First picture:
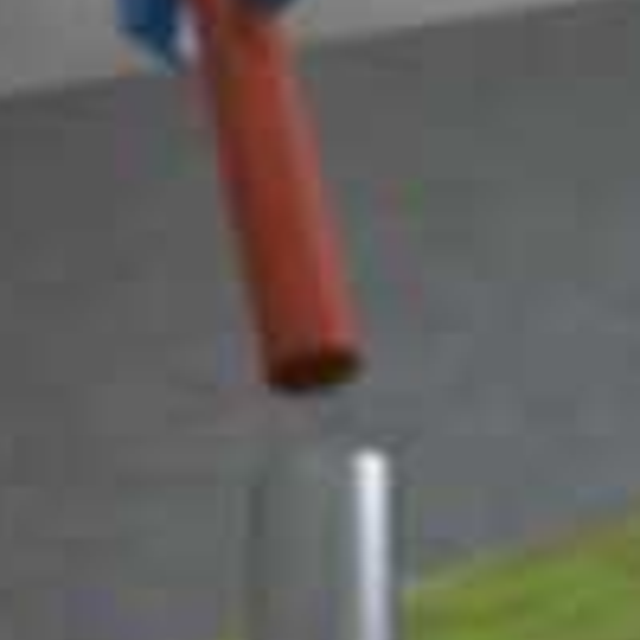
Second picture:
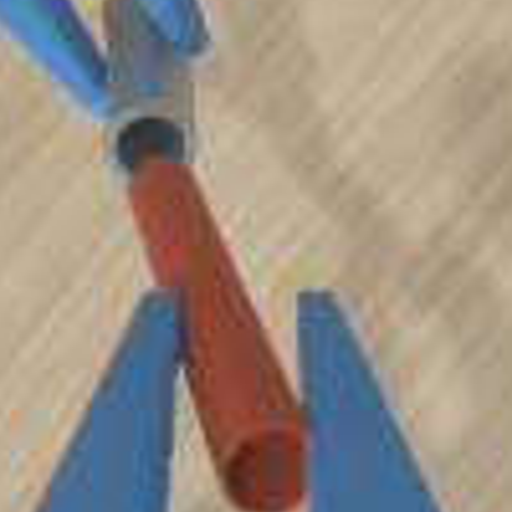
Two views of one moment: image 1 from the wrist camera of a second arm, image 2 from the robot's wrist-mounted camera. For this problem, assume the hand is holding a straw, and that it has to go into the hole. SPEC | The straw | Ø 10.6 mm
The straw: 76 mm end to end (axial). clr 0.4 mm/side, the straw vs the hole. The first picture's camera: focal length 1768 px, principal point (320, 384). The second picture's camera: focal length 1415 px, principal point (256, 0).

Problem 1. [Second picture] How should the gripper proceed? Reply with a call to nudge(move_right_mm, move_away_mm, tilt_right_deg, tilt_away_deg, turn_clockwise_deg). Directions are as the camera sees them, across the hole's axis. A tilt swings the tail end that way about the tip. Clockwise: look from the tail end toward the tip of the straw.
nudge(-1.7, -0.2, -8, 7, 0)
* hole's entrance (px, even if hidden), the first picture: (324, 476)
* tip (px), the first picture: (313, 372)
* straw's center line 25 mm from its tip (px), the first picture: (270, 178)
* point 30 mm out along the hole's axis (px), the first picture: (322, 225)
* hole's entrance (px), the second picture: (150, 147)
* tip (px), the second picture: (161, 188)
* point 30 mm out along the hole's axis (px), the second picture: (150, 249)
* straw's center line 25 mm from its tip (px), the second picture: (188, 257)
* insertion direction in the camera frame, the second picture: [-0.07, -0.37, 0.93]
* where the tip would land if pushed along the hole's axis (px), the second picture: (161, 148)
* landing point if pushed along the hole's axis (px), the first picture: (314, 482)
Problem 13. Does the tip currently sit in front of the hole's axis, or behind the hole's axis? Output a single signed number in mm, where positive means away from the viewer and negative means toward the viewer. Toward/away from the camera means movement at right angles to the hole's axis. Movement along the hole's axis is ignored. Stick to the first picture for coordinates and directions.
1.4
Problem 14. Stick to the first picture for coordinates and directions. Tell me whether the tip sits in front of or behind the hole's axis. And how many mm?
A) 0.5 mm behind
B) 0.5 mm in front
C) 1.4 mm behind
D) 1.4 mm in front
C
